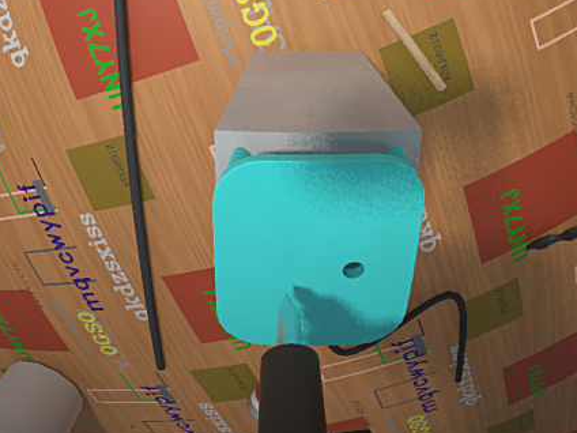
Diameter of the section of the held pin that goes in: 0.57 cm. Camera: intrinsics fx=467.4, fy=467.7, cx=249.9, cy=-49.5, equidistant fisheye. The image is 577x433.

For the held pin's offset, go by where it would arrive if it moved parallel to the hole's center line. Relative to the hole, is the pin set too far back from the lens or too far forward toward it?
Too far back from the lens, 1.3 mm.
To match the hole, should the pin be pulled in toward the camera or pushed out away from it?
Pulled in
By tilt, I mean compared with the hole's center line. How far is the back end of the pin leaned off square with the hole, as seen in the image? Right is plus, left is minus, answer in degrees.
3.0°
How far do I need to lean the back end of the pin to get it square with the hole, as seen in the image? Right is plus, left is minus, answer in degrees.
-3.0°
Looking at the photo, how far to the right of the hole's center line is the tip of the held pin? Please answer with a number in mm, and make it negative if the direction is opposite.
-18.0
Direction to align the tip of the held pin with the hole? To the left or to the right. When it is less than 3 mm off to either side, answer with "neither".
right
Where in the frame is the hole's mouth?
(353, 270)
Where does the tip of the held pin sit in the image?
(287, 294)
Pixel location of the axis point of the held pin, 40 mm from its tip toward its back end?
(291, 410)
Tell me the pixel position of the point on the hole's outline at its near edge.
(353, 262)
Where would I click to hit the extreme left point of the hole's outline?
(342, 271)
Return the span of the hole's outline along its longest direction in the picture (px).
22 px
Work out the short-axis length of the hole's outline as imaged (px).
16 px
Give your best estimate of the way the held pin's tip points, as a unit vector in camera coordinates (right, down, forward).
[0.04, 0.03, 1.00]
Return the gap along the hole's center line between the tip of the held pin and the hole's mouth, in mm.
6.9 mm
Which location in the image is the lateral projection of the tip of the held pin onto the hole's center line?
(356, 285)
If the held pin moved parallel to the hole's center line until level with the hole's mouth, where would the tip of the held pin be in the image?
(287, 279)
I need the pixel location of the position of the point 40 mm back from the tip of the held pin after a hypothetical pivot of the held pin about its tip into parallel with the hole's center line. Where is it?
(280, 409)
